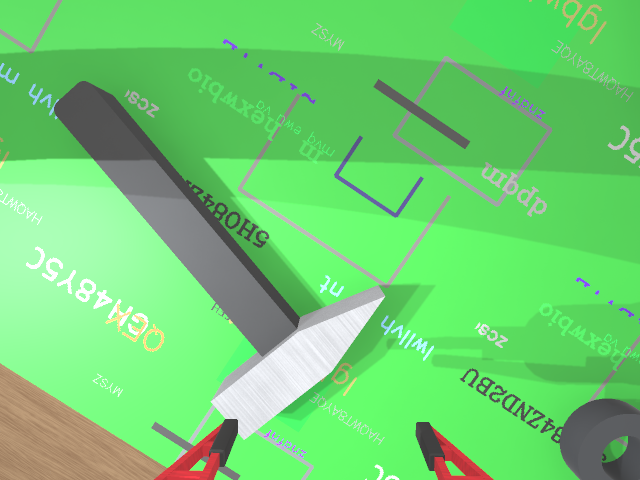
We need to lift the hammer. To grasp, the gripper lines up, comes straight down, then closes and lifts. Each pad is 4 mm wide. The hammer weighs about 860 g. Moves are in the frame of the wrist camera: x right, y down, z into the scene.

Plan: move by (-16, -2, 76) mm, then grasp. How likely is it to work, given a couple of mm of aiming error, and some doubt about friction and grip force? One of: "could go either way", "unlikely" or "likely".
could go either way

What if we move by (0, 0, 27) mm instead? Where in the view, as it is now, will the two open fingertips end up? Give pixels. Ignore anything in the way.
(249, 399) and (401, 401)

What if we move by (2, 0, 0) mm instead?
(242, 426) and (420, 428)

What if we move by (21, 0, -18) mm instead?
(281, 448) and (481, 452)
